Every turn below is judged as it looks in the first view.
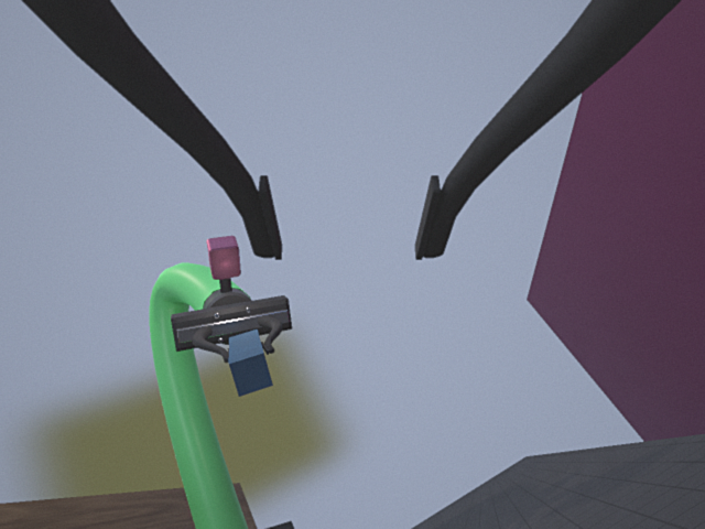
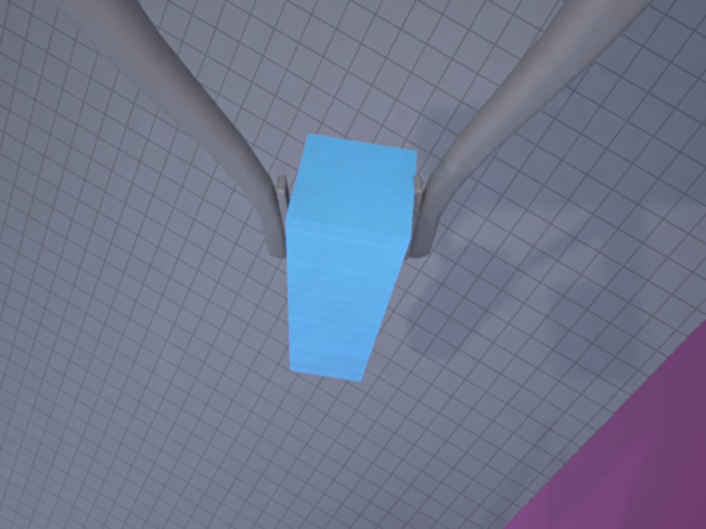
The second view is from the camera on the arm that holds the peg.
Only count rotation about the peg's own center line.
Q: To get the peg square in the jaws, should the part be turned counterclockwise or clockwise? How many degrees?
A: Clockwise, 8°
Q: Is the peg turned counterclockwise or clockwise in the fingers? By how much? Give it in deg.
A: Counterclockwise, 8°
